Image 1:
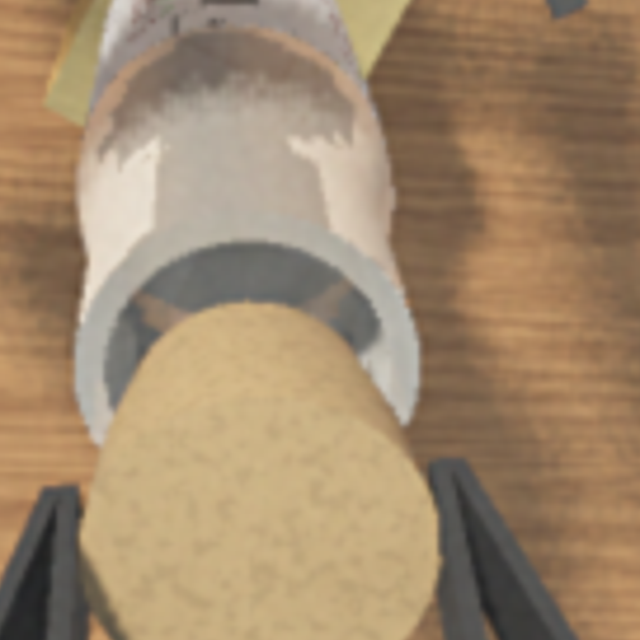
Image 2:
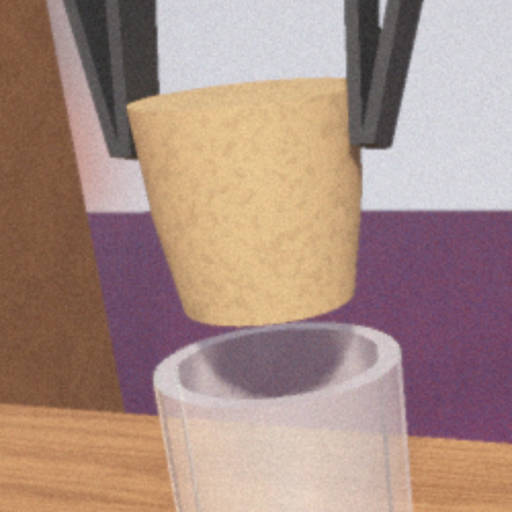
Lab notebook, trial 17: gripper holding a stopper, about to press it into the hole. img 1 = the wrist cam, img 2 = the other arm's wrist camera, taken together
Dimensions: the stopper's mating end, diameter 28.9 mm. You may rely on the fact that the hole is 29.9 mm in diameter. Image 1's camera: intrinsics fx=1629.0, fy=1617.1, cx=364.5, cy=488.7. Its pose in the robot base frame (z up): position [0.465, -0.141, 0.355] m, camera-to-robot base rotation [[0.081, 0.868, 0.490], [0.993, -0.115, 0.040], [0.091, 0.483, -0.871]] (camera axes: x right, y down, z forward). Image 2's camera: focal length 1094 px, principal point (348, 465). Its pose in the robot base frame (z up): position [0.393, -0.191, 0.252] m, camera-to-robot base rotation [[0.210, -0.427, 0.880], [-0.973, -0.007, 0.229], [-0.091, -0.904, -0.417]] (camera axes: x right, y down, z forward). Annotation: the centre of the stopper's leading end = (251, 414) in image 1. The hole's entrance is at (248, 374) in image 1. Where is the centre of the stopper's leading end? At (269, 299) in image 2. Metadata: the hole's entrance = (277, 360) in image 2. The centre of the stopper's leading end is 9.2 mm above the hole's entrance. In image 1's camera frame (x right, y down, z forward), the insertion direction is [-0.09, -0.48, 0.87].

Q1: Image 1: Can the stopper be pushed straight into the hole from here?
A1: Yes. It's lined up and straight, so guide it straight in.
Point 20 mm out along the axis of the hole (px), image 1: (254, 464)
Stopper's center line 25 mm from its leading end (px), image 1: (260, 541)
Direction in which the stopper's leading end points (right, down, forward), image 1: [-0.09, -0.48, 0.87]
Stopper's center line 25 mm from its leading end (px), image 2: (246, 115)
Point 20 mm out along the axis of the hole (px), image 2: (260, 223)
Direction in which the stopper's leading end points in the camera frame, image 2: [0.09, 0.90, 0.42]
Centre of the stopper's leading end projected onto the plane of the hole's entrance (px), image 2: (277, 360)
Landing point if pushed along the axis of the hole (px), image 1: (248, 375)
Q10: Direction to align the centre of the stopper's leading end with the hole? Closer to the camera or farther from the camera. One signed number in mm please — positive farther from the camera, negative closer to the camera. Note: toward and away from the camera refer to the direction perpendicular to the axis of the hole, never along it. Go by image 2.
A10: 0
